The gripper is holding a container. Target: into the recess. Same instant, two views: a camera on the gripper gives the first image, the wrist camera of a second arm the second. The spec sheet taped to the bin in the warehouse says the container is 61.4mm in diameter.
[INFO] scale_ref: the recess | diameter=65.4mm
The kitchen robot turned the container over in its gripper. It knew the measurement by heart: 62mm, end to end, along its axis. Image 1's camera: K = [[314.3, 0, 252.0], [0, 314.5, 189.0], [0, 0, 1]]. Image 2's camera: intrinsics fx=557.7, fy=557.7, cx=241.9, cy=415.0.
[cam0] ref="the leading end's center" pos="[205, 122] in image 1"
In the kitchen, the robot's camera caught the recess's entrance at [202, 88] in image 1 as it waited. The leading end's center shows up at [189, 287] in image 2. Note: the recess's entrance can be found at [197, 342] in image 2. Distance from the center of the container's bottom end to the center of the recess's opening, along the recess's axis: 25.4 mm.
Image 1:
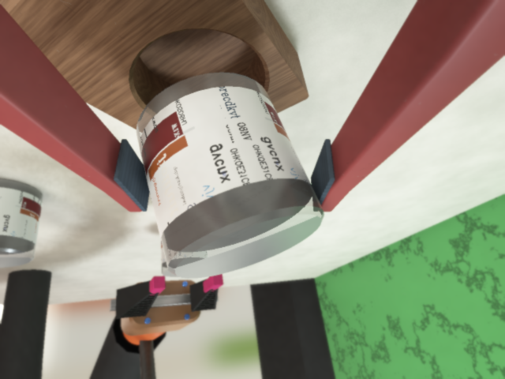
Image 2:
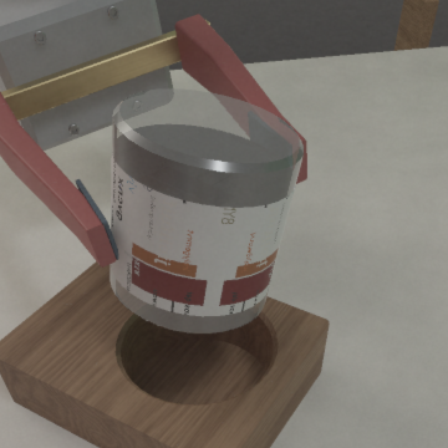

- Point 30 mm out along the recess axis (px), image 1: [206, 138]
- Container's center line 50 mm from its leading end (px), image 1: [240, 221]
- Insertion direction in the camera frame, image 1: [-0.13, -0.90, 0.41]
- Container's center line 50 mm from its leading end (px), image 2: [206, 161]
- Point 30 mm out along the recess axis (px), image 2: [192, 286]
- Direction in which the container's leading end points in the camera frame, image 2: [-0.18, 0.68, 0.71]
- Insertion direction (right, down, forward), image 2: [-0.01, 0.61, 0.79]
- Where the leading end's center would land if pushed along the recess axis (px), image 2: [193, 334]
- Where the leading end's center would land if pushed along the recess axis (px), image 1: [202, 80]
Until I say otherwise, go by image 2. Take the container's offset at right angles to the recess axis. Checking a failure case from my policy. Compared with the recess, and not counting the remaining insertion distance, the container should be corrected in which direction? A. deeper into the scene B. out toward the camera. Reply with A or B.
B
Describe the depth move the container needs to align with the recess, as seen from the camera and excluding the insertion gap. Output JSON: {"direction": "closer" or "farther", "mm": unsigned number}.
{"direction": "closer", "mm": 5.4}
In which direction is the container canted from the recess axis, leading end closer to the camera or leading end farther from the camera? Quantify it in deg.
Closer, 5°
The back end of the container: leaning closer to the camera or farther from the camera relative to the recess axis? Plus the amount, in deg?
Farther, 5°
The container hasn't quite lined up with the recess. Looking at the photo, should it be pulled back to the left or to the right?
It should be pulled back to the right.
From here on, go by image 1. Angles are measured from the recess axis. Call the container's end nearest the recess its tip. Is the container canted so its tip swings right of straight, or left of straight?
Left
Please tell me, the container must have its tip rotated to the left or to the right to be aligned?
To the right.
